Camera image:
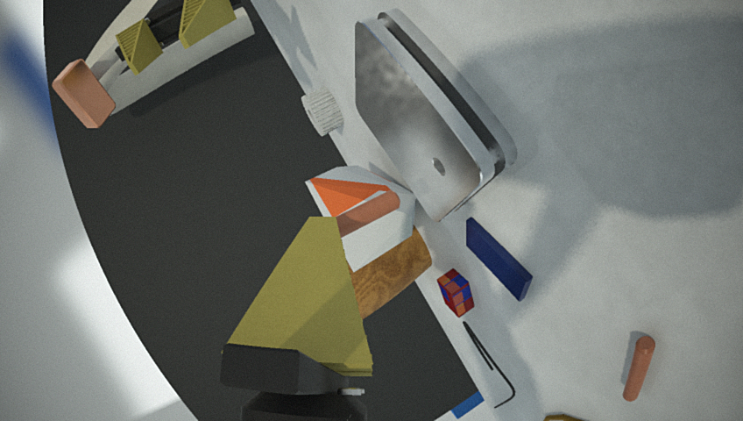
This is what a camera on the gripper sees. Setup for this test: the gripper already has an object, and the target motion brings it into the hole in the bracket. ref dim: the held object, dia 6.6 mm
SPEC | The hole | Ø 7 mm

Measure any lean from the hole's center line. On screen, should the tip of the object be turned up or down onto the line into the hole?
up
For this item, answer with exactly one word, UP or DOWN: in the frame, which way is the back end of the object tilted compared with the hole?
UP
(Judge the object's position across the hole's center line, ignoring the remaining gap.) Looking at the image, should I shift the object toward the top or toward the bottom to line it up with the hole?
Shift it toward the top of the image.
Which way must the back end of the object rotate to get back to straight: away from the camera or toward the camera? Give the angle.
Away from the camera, 7°
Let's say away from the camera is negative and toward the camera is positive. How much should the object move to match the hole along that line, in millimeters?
-2 mm
